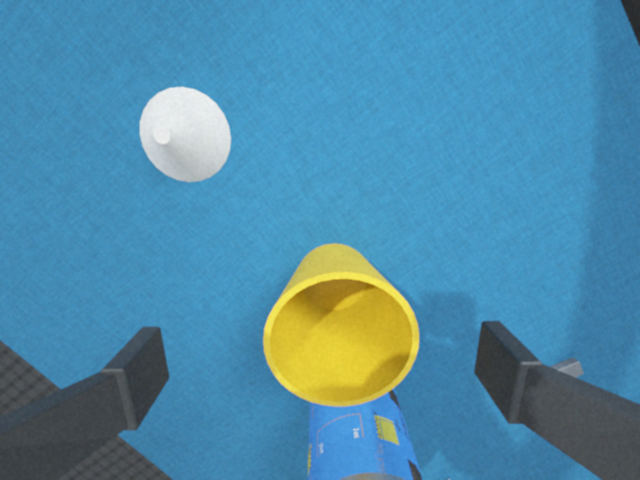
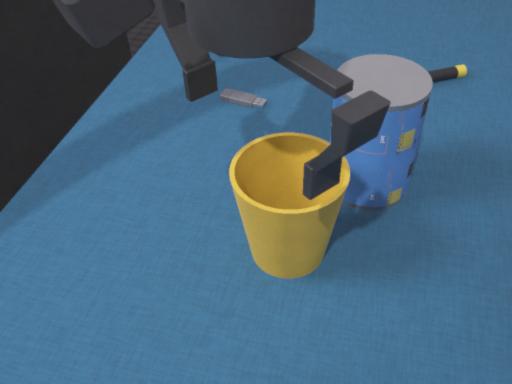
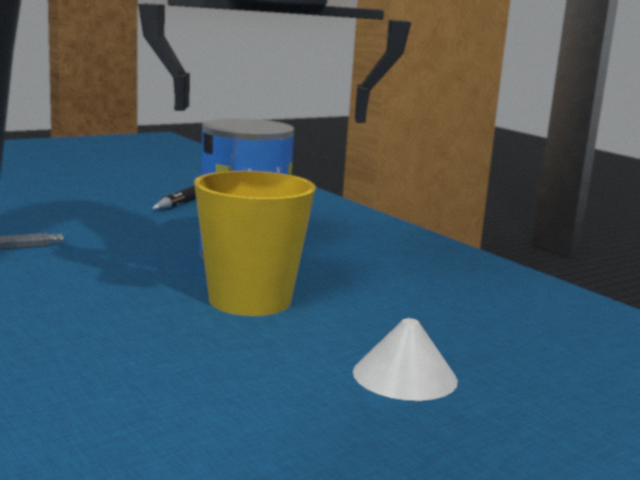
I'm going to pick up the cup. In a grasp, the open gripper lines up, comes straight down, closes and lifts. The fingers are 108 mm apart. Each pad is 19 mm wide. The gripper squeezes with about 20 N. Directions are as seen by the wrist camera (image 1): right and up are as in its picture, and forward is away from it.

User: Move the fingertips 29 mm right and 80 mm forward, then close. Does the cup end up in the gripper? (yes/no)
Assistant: no
